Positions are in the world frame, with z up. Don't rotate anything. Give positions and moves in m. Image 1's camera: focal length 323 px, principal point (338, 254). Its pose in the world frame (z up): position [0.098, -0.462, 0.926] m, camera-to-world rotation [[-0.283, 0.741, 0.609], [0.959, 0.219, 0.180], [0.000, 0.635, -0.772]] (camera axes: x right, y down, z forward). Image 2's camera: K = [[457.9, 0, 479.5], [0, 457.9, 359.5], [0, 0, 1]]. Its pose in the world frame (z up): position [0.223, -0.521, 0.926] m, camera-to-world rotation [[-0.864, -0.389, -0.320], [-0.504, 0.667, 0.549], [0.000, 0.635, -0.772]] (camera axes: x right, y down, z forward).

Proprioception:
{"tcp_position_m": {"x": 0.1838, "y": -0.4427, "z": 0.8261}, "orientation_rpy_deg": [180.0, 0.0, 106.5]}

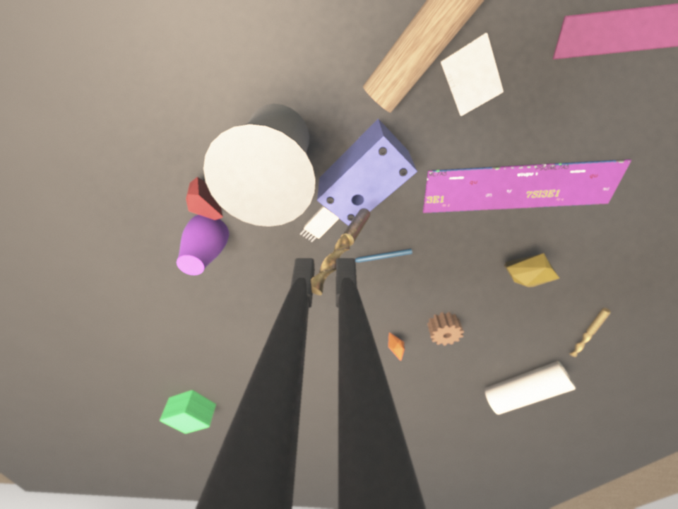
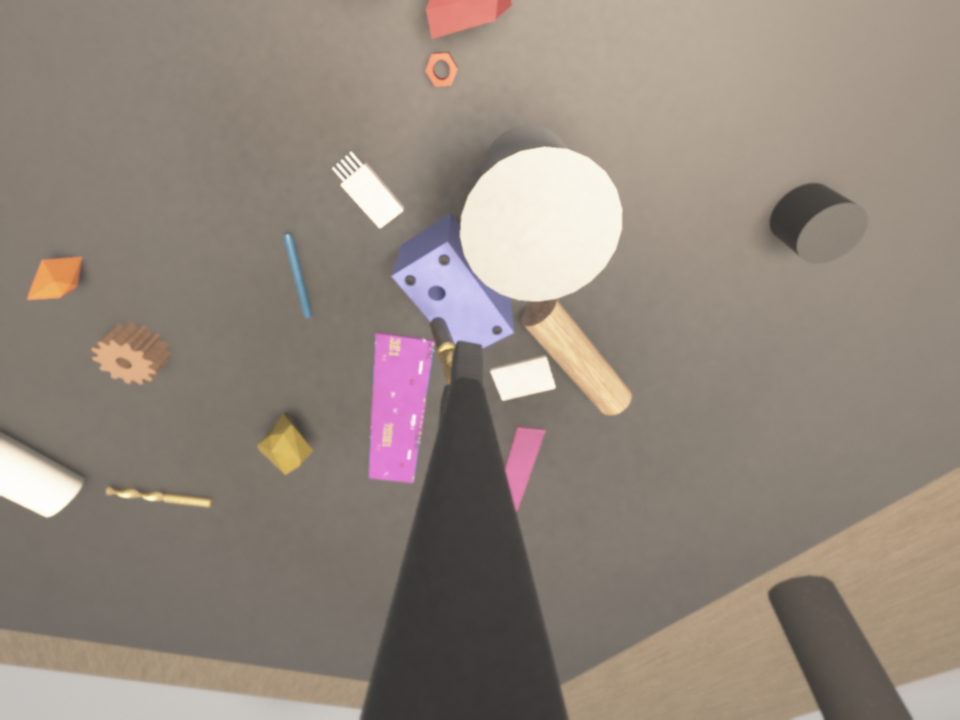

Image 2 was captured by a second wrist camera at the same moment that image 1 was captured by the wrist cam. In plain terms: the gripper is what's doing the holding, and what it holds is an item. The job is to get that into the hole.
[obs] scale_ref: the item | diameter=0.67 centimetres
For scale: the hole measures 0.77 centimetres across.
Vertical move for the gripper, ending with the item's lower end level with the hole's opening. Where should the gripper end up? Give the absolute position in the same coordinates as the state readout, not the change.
{"x": 0.1838, "y": -0.4427, "z": 0.8079}
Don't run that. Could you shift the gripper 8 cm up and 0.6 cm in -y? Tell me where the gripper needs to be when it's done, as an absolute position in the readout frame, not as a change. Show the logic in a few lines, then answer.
Now at {"x": 0.1838, "y": -0.4427, "z": 0.8261}
Move by {"x": 0.0000, "y": -0.0060, "z": 0.0800}
x: 0.1838 + 0.0000 = 0.1838
y: -0.4427 - 0.0060 = -0.4487
z: 0.8261 + 0.0800 = 0.9061
=> {"x": 0.1838, "y": -0.4487, "z": 0.9061}
